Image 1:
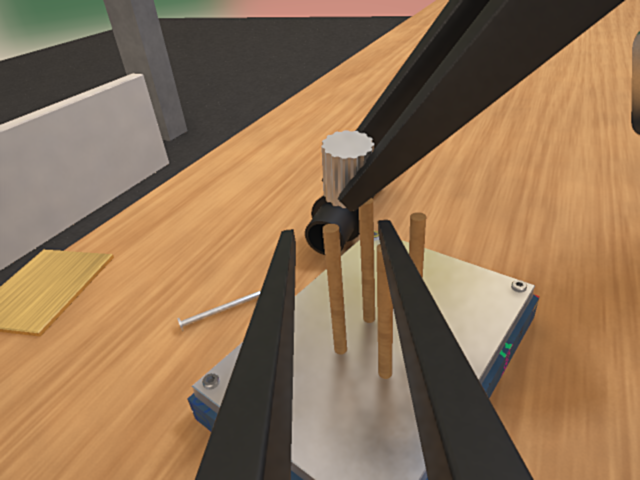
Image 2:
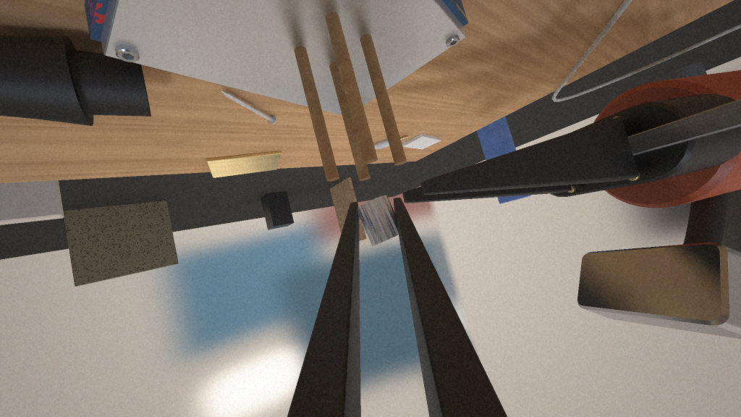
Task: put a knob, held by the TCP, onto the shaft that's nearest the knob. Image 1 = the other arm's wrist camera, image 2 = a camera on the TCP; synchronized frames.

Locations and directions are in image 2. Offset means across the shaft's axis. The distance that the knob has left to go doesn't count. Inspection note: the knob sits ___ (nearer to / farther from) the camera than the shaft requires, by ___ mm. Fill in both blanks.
Nearer to, 6.3 mm
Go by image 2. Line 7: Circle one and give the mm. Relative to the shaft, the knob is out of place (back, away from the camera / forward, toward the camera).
Forward, toward the camera, 6.3 mm
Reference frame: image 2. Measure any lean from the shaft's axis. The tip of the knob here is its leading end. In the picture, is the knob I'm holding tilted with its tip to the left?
Yes
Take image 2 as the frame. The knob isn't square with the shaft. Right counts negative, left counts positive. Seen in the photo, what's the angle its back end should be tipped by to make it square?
9°
